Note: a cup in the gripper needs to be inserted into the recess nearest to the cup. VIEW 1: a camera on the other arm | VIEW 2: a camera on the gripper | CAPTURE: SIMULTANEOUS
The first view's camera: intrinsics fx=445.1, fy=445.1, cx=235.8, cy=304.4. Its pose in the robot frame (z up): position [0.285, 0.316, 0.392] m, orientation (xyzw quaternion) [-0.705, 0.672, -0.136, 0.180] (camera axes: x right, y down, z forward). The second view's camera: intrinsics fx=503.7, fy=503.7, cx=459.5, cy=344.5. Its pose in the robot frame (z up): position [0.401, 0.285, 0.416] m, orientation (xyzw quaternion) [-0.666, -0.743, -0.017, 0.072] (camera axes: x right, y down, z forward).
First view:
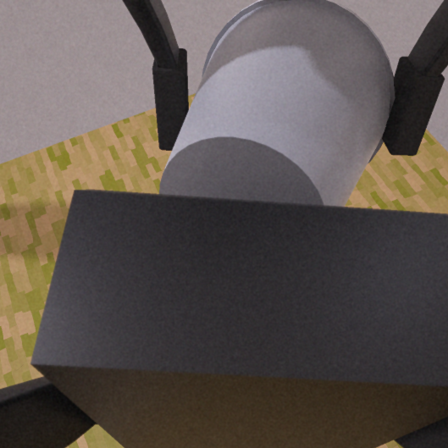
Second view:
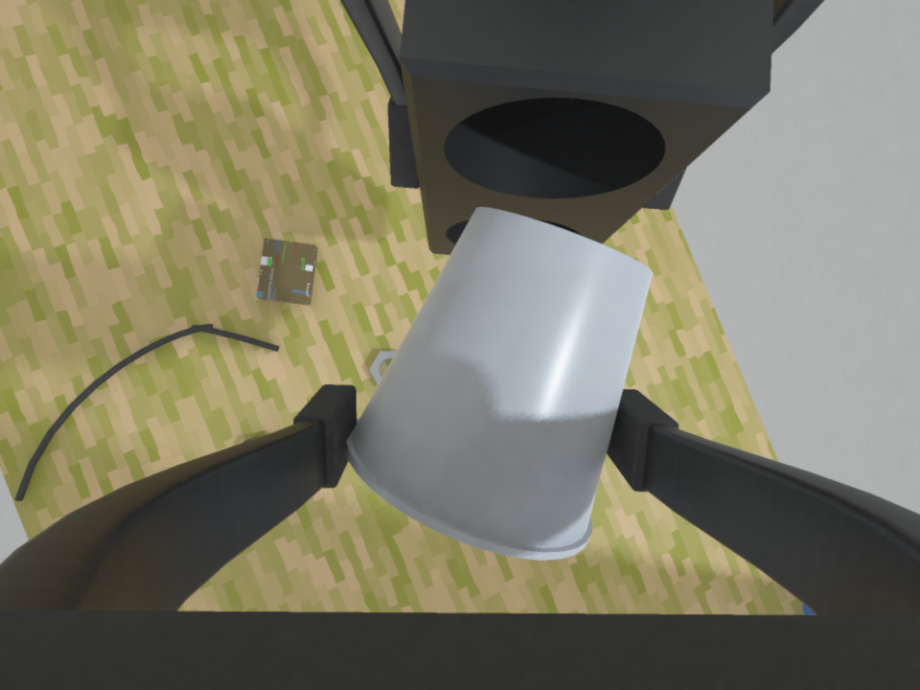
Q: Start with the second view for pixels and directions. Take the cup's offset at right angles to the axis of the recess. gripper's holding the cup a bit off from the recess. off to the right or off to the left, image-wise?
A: to the right
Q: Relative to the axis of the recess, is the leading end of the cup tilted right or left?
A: Right
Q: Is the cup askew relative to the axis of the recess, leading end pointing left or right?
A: Right
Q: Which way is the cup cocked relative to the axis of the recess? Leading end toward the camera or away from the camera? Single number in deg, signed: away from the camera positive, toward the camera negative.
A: -10
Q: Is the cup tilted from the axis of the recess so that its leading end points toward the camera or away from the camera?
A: Toward
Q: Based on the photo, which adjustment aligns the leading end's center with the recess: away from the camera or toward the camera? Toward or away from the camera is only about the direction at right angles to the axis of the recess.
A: Toward
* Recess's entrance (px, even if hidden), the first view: [258, 278]
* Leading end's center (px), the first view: [239, 218]
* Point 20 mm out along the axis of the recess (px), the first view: [259, 213]
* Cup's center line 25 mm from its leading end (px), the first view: [263, 170]
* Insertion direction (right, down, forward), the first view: [-0.04, 0.90, -0.44]
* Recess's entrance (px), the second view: [550, 158]
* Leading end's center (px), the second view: [561, 242]
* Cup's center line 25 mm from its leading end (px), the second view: [526, 330]
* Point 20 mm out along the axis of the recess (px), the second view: [544, 234]
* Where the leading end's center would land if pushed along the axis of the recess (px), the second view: [566, 166]
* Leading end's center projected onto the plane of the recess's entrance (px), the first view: [237, 283]
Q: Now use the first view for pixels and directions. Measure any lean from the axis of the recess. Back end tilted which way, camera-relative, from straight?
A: Away from the camera.
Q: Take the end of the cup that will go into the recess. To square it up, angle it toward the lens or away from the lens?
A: Away from the lens
